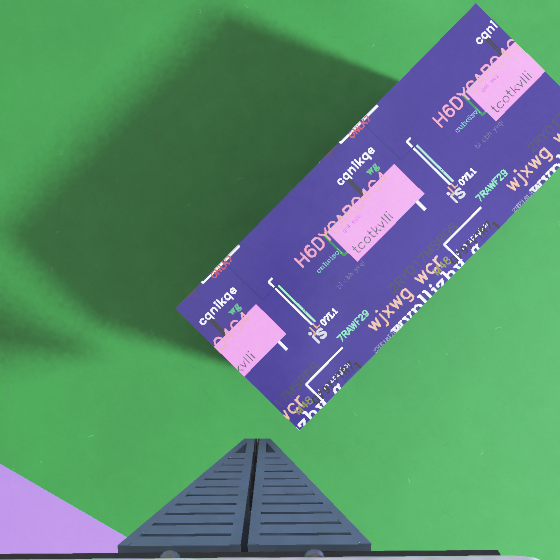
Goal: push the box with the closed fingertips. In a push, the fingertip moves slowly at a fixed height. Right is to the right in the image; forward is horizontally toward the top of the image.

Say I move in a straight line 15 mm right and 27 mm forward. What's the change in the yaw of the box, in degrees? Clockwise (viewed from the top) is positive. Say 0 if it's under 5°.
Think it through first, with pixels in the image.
The push goes from [257, 444] to [297, 374].
In the image, it goes mostly up.
The center of mass is at [368, 228]. Projected to the push's height, it's at [381, 220].
The push's line passes through the center of mass.
Pushing up, through the center of mass, slides it with almost no turn.
Answer: 0

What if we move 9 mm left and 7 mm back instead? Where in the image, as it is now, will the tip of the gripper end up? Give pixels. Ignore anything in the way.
[233, 461]

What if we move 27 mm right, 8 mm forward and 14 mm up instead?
[332, 439]

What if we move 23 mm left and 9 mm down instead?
[203, 435]
